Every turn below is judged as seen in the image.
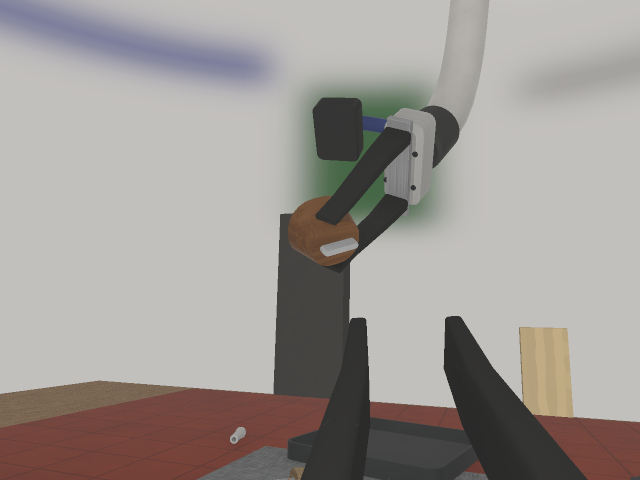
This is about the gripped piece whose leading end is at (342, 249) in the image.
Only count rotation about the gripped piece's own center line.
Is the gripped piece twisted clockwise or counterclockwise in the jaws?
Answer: clockwise

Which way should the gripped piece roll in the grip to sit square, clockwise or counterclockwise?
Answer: counterclockwise

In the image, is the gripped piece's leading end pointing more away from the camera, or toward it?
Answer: toward
